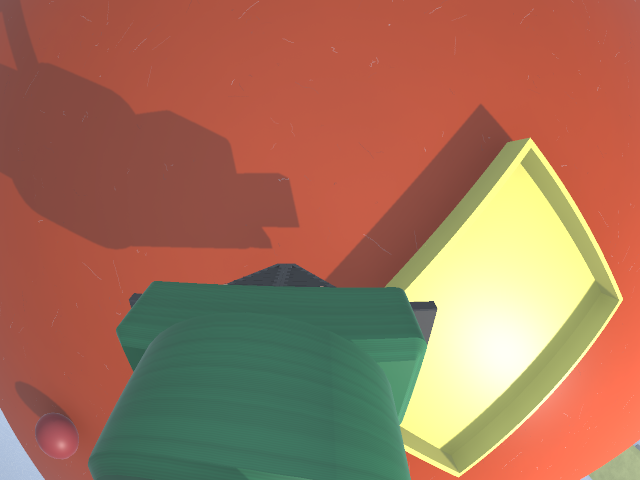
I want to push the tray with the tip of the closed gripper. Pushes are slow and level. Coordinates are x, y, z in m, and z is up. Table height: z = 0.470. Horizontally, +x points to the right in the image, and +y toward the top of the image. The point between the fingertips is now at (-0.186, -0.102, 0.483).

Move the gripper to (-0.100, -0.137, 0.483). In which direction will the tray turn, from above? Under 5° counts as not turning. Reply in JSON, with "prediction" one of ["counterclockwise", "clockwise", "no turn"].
{"prediction": "no turn"}

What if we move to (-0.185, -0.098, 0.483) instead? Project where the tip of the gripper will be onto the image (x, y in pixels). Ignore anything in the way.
(288, 259)

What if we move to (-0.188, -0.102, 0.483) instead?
(283, 267)

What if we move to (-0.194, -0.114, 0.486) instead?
(271, 291)

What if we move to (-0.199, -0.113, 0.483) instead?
(263, 288)
